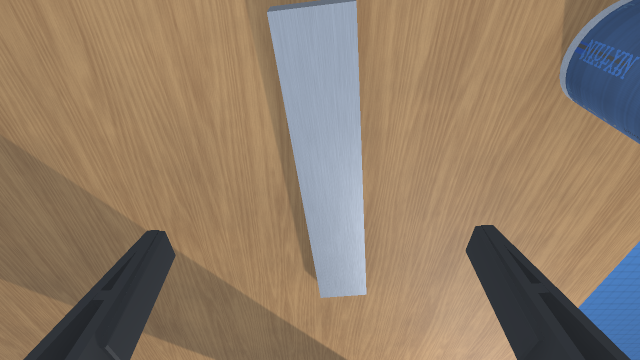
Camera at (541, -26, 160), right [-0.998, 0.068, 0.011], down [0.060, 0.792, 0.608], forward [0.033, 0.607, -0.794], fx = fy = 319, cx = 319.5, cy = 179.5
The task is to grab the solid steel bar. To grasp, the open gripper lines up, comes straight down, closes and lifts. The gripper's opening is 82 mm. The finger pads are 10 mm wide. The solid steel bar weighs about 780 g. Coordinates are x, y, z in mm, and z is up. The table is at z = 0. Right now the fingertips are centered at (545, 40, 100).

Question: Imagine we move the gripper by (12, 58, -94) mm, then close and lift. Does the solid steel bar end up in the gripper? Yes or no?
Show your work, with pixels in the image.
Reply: Open fingertips: (240, 191) and (372, 188)
Their height above the table: 6 mm
Way in: clear.
The fingers overlap it by 7 mm from their tips.
Width at the pads: 37 mm
Once gripped, the pads press on it head-on.
Weight: about 780 g
Center of mass: (332, 192), 2 mm horizontally from the middle of where it's gripped
The pads can hold that.
Answer: Yes
